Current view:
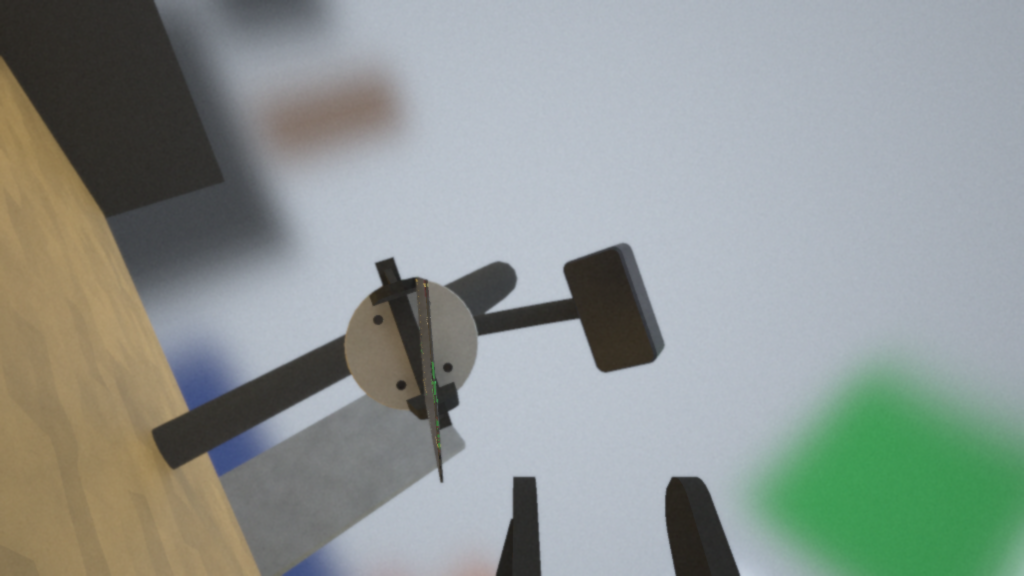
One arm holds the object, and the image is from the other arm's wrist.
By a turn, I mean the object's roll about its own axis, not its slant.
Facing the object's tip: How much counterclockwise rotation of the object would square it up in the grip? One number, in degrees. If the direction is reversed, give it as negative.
+15

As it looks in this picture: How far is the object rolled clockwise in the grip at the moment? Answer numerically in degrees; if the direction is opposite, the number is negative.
+15

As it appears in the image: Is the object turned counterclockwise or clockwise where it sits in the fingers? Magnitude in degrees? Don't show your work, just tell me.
clockwise, 15°
